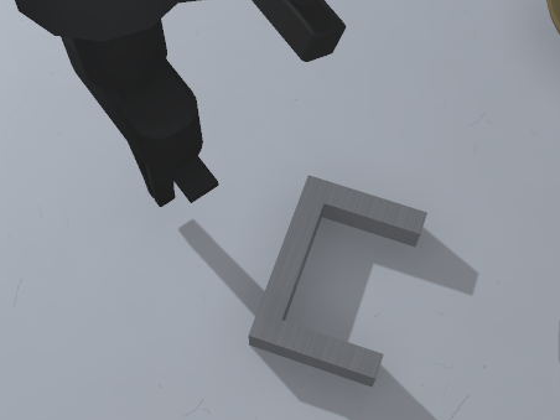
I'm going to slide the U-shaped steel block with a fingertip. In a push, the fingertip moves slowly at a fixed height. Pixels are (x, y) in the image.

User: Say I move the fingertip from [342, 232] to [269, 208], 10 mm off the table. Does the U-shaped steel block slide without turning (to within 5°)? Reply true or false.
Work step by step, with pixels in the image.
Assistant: In the image, it goes mostly left.
The center of mass is at [322, 272].
The push's line passes above the center of mass.
Pushing left, above the center of mass, turns it counterclockwise.
Answer: false
